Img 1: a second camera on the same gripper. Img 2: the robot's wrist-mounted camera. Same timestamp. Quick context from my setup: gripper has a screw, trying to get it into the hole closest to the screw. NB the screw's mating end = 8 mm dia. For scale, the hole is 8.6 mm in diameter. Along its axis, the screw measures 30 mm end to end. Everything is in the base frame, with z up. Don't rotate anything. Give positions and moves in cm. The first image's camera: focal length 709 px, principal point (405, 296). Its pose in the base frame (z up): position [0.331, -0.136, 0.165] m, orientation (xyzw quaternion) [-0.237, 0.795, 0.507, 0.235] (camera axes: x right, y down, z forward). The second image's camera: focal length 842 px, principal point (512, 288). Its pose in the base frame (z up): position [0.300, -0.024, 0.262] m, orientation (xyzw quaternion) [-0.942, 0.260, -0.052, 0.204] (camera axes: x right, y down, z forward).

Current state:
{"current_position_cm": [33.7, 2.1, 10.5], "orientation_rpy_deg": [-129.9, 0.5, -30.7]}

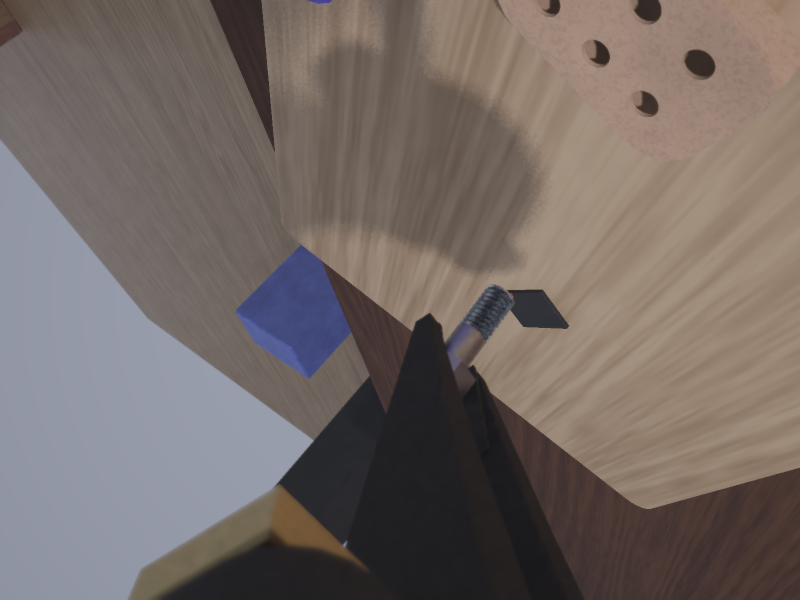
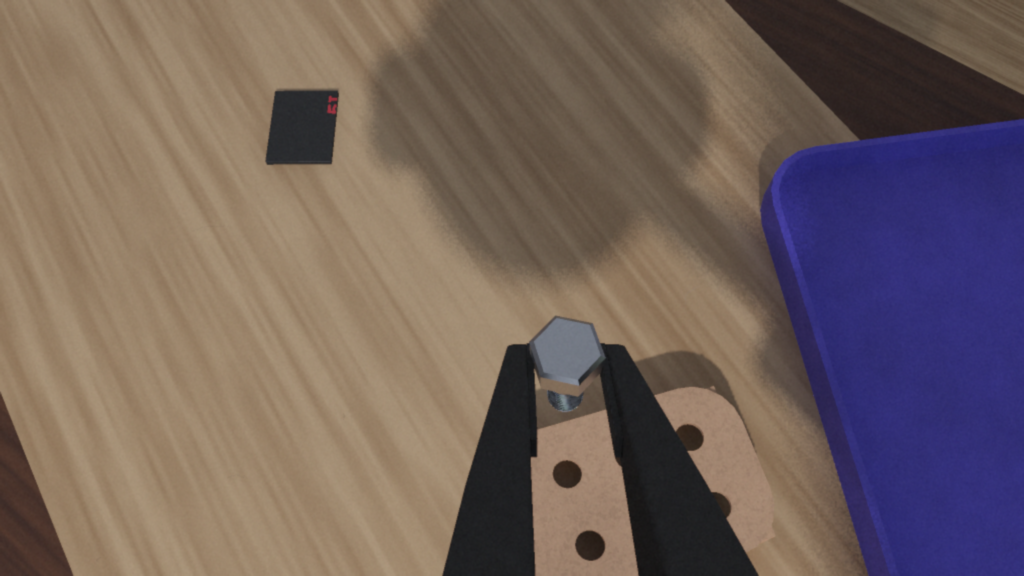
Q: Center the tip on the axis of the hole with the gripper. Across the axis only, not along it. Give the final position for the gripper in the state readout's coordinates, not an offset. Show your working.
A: Now at [33.7, 2.1, 10.5]
Move by [0.2, -0.4, 0.0]
x: 33.7 + 0.2 = 33.9
y: 2.1 - 0.4 = 1.7
z: 10.5 + 0.0 = 10.5
Answer: [33.9, 1.7, 10.5]
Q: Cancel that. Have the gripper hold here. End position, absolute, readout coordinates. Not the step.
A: [33.7, 2.1, 10.5]
